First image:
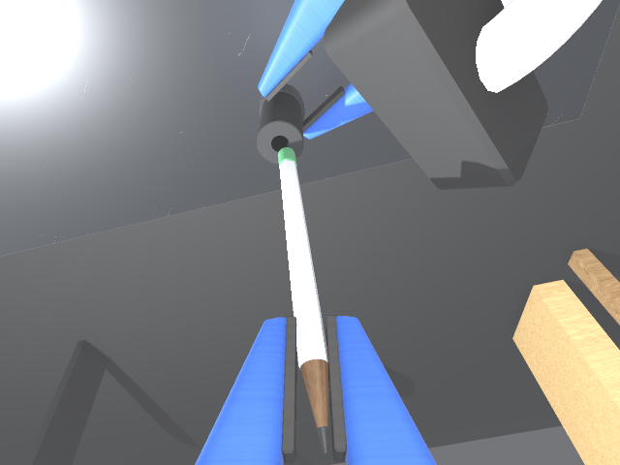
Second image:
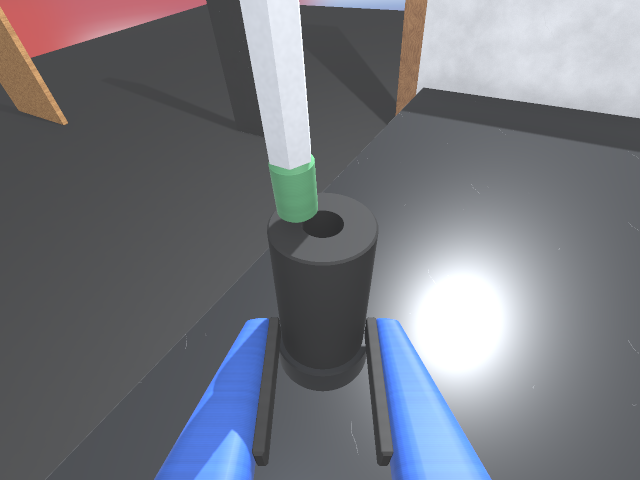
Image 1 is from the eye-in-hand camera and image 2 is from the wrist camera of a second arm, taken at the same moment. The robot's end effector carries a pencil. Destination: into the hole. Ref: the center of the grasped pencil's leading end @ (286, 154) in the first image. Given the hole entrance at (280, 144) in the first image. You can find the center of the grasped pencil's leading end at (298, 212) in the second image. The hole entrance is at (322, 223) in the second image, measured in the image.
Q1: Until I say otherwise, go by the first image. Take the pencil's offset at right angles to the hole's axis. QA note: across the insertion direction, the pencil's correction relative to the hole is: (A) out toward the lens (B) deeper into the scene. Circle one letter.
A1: A
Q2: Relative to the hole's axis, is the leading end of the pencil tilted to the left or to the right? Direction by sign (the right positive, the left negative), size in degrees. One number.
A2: -4
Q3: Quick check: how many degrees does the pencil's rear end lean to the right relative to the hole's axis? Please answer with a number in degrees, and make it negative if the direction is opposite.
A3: +4
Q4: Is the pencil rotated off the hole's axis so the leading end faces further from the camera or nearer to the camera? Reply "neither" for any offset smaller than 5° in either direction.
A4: neither
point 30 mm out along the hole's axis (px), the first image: (278, 181)
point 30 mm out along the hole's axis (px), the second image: (322, 36)
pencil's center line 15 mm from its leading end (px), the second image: (288, 136)
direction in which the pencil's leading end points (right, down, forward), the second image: [0.05, 0.68, 0.73]
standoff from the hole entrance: 1.9 mm
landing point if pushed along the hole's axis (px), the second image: (298, 221)
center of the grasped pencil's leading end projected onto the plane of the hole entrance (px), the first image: (286, 151)
